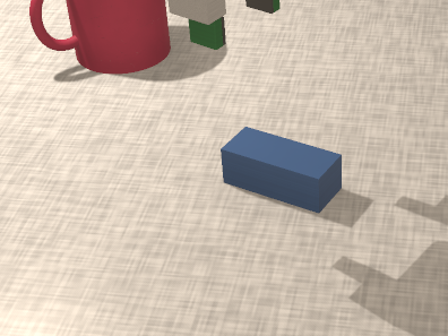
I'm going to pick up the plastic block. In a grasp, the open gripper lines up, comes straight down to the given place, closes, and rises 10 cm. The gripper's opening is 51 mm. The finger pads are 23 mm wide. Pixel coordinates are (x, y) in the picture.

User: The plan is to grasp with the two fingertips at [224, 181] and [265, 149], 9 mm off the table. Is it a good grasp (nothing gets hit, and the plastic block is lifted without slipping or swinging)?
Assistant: Yes
